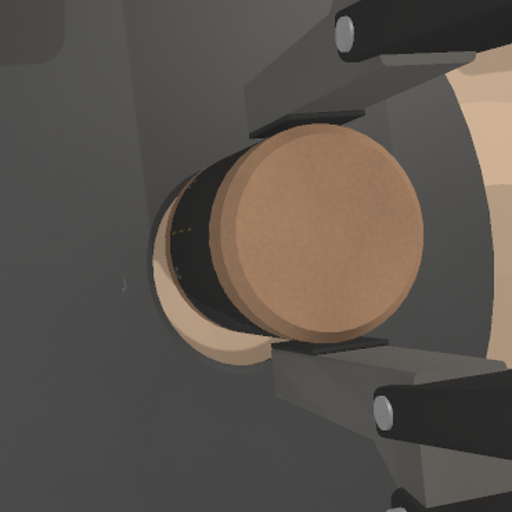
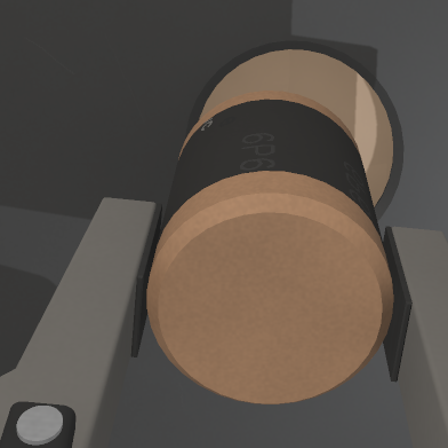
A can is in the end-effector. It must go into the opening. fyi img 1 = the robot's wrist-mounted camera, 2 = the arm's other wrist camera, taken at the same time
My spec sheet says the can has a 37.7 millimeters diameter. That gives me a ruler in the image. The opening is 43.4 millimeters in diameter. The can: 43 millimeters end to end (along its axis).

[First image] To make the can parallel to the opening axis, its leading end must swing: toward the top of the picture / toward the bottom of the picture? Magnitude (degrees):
Down, 3°
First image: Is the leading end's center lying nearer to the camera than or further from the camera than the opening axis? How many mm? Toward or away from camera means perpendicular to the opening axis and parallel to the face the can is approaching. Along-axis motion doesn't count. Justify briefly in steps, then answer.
The first image: leading end at [248, 244], opening at [242, 268]
The second image: leading end at [270, 172], opening at [293, 150]
Let g be the gap along the axis, d the offset away from the first image's camera, and s the offset downward in the first image
s ≈ -4.6 mm
In the first image it looks 2.4 mm out along the axis: 0.54 g + 0.84 d + 0.02 s = 2.4
In the second image it looks 5.1 mm out along the axis: 0.21 g - 0.97 d - 0.15 s = 5.1
Solving: g = 8.7 mm, d = -2.7 mm
=> Nearer, 2.7 mm
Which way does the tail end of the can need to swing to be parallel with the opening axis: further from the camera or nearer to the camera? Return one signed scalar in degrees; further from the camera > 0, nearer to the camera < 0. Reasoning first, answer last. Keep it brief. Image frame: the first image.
If it were straight, the can would be seen about 33° from end-on
It's seen about 19° from end-on
Its tail end leans 33 - 19 = 14° nearer to the camera, so its leading end points further from the camera
=> 14
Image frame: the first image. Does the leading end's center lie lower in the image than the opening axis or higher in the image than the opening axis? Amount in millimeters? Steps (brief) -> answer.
Leading end at [248, 244], opening at [242, 268]
Gap along the axis ≈ 8.8 mm
Pushed straight in, it lands at [227, 250]
Its miss has a component of 20.6 px toward the top of the picture
Scale that way ≈ 4.48 px/mm
Offset = 20.6 / 4.48 = 4.6 mm
=> Higher, 4.6 mm
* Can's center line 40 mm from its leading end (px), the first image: [322, 233]
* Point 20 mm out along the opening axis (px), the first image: [293, 255]
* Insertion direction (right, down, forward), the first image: [-0.50, 0.12, 0.86]
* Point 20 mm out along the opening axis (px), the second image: [290, 172]
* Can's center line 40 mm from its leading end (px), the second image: [270, 298]
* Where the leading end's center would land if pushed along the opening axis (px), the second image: [272, 162]
